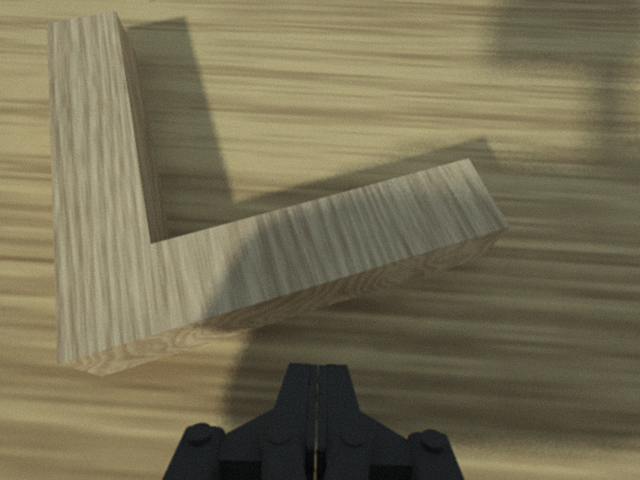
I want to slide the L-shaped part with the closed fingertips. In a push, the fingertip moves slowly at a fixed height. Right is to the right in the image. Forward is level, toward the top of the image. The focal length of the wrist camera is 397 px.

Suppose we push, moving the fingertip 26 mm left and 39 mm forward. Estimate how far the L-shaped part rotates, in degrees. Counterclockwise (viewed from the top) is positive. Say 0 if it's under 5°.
0
